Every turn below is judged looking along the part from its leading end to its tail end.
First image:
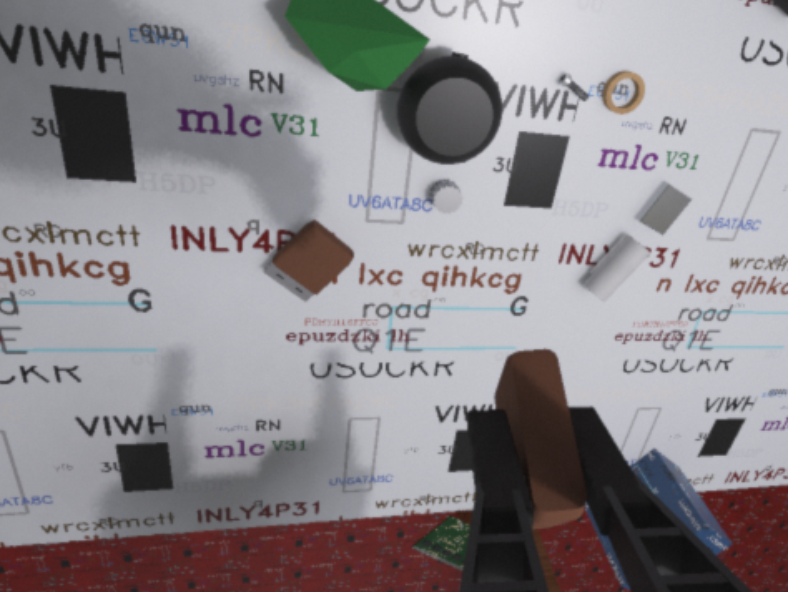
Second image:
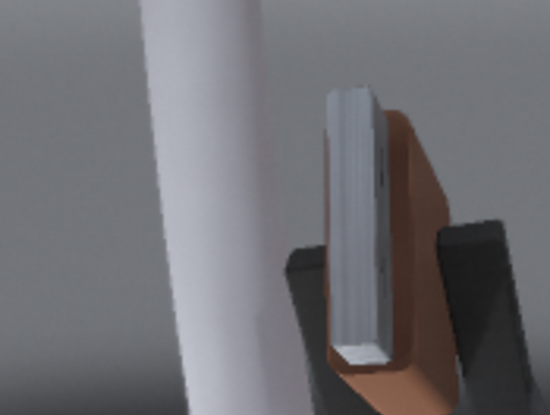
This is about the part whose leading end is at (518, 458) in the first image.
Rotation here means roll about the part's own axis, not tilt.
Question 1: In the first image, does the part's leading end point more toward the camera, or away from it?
Away

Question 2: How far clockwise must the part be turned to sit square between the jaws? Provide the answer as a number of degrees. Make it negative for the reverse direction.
-3

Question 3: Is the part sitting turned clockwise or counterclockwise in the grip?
Clockwise
